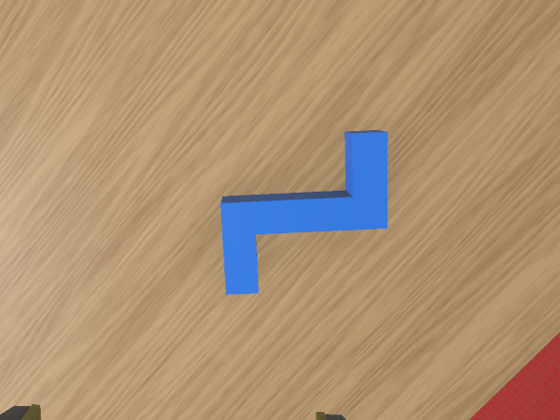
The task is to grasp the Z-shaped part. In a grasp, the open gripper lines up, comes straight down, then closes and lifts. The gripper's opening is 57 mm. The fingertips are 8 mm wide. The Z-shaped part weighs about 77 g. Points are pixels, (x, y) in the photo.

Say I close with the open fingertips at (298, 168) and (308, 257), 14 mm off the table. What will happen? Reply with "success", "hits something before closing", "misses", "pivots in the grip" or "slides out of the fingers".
success
